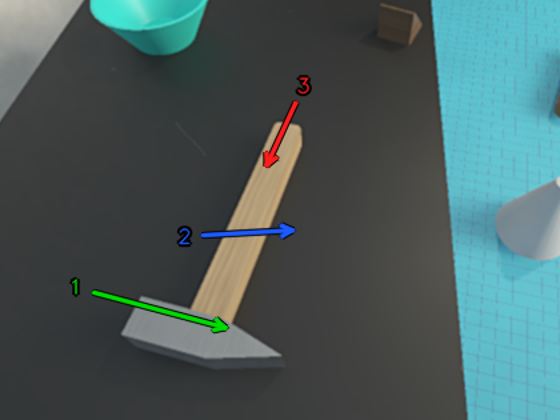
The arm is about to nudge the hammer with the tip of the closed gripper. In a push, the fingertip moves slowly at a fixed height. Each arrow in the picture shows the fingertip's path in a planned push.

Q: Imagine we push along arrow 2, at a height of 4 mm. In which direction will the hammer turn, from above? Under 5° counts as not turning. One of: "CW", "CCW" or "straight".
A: CW
